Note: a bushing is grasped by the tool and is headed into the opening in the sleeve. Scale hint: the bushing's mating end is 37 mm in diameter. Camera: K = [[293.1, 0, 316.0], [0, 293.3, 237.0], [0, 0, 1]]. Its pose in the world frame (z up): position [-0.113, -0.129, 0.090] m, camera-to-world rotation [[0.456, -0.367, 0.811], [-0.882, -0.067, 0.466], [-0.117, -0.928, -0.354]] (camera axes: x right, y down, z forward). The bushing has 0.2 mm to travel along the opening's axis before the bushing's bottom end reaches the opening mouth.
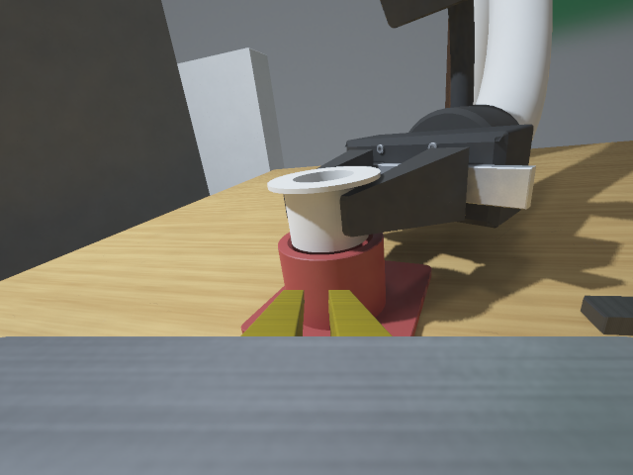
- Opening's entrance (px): (329, 236)
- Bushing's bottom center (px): (329, 236)
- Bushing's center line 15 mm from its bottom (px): (326, 206)
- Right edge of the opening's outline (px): (368, 232)
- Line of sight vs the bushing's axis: 69°
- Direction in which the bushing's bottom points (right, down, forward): [0.12, 0.93, 0.35]
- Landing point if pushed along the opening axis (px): (329, 236)
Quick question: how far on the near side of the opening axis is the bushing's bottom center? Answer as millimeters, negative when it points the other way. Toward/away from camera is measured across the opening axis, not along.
0
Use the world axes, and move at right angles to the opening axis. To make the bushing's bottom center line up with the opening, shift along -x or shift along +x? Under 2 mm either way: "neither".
neither
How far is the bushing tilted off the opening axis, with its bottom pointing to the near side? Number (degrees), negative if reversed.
0
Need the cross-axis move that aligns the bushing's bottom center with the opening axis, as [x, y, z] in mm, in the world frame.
[0.0, 0.0, 0.0]
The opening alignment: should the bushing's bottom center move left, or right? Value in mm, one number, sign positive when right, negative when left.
0
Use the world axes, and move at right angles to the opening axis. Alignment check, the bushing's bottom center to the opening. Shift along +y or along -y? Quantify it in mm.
0 mm
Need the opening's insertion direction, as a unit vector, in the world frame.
[0.00, 0.00, -1.00]
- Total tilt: 0°
